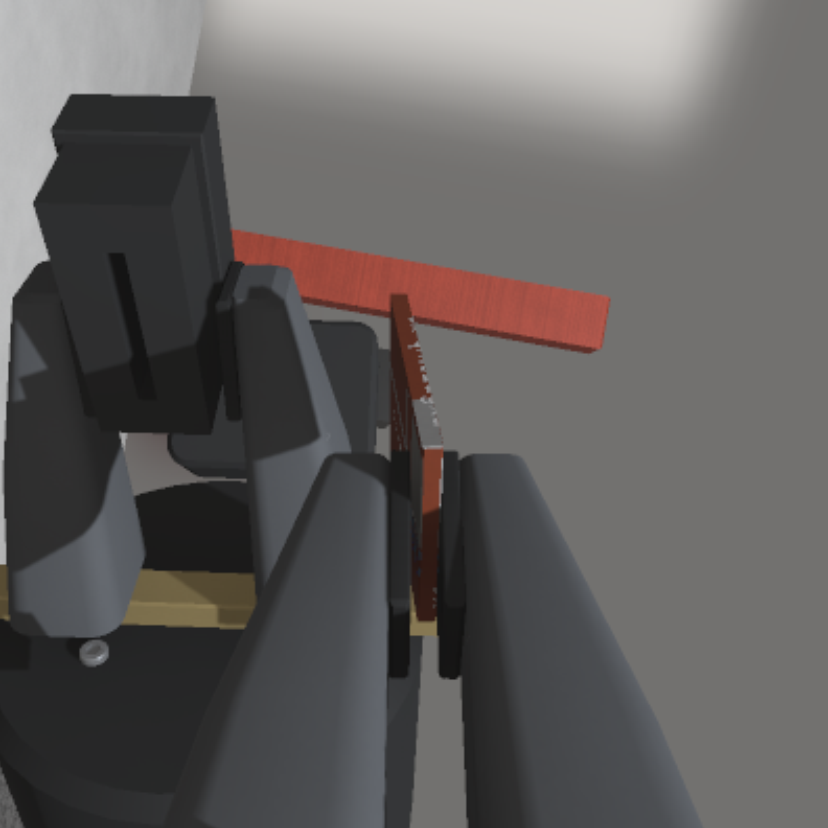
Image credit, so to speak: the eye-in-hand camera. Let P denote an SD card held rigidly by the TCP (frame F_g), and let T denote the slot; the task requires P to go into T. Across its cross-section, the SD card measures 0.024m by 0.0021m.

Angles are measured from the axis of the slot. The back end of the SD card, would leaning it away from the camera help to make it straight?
Yes
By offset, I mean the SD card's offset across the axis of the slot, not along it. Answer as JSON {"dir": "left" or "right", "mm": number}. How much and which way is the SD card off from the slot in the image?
{"dir": "right", "mm": 35}
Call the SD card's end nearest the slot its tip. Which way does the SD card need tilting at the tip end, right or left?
Right
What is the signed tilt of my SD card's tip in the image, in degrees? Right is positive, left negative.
-4.6°
